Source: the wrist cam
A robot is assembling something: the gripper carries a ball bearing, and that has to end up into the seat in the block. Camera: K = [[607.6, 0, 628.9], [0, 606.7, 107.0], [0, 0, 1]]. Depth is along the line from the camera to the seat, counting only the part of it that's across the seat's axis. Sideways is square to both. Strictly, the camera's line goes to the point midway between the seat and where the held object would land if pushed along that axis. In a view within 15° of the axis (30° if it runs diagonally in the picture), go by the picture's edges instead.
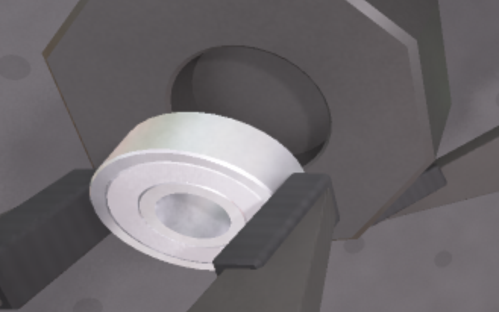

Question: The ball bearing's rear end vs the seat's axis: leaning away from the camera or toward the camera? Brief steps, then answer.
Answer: Leading end at [218, 176]
10 mm back along its center line: [184, 230]
If it were straight, that would be at [182, 218]
The difference has a component of 11.2 px away from the camera
At about 6.35 px/mm, that's 11.2 / 6.35 = 1.8 mm
Its rear end leans asin(1.8 / 10) = 10° that way, so its leading end points toward the camera
Answer: away
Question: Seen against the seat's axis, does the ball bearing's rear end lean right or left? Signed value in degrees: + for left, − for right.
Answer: -7
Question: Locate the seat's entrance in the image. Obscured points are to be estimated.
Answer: [250, 116]
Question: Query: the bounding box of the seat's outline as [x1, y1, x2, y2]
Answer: [168, 48, 328, 177]
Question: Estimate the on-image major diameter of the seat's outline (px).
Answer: 164 px
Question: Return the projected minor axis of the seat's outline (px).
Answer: 123 px
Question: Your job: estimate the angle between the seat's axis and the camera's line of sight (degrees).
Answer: 35°
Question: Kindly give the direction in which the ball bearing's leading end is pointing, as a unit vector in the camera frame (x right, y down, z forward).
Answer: [-0.08, -0.62, 0.78]
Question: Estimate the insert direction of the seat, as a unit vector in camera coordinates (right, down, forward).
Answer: [-0.13, -0.44, 0.89]
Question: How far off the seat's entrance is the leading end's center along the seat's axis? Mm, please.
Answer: 18.5 mm
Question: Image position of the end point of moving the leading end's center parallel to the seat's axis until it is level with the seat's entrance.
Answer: [269, 118]
